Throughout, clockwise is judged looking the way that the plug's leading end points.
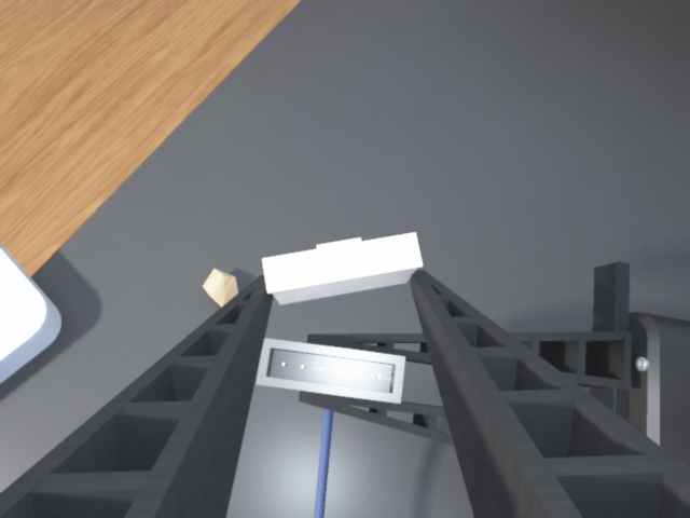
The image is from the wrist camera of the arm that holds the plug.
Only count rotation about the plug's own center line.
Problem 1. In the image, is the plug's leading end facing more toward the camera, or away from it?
away
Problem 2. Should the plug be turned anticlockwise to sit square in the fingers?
no
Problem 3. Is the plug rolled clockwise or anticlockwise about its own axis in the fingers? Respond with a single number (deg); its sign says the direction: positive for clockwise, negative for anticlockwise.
-8
